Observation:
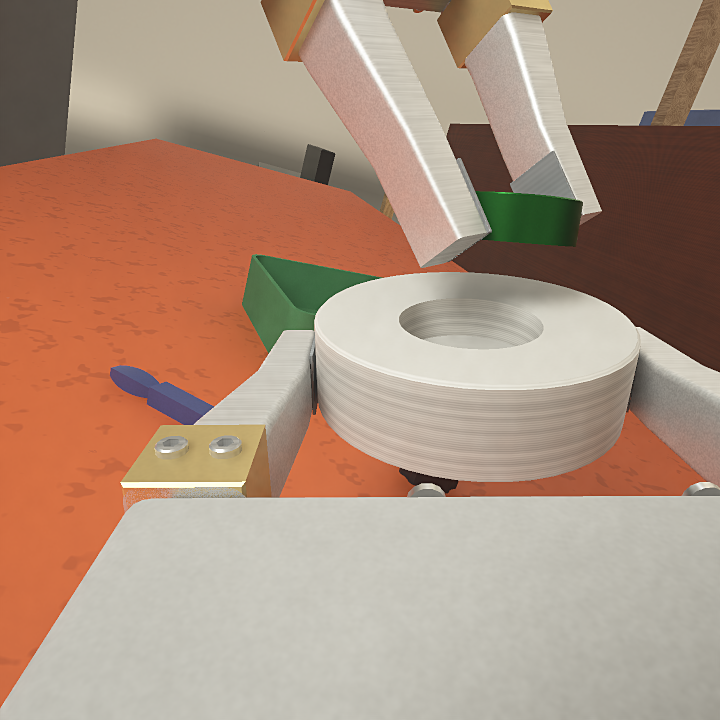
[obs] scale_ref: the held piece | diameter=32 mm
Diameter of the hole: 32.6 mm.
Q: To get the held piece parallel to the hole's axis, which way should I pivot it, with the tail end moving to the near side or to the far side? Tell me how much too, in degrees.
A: near side, 12°
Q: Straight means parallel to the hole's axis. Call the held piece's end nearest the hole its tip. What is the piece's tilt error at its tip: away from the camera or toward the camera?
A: The tip is off by 12° toward the camera.
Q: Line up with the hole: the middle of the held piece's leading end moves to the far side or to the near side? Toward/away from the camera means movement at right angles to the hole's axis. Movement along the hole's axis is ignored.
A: near side
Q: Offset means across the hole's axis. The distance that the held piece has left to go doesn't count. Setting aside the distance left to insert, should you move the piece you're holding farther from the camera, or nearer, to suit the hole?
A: Nearer
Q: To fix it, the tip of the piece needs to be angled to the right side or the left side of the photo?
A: It needs to be angled to the right side.
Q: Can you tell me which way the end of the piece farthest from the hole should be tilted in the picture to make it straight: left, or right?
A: Left
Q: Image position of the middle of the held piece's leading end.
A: (506,241)
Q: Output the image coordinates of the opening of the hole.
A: (469,320)
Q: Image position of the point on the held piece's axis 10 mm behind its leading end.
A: (512,198)
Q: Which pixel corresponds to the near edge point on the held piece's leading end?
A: (508,241)
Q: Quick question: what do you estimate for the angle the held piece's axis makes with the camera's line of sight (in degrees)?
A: 90°
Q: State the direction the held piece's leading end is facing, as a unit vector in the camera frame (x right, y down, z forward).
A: [-0.08, 0.97, 0.24]
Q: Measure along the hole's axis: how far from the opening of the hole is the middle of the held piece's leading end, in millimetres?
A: 14.7 mm
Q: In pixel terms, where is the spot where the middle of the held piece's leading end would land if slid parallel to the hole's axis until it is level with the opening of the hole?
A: (500,298)
